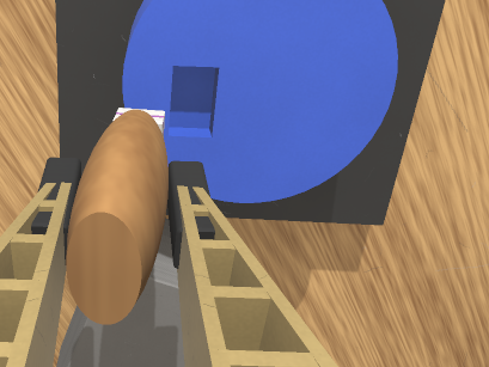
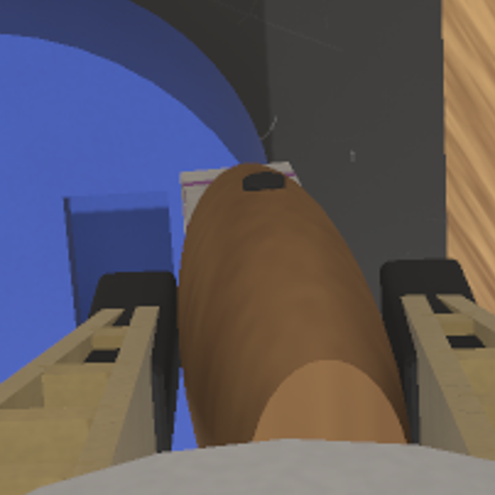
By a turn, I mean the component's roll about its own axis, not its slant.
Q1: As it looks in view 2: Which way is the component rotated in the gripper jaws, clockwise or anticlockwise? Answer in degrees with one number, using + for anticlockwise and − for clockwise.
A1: 0
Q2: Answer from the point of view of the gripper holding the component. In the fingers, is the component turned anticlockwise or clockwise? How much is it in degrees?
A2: 0°
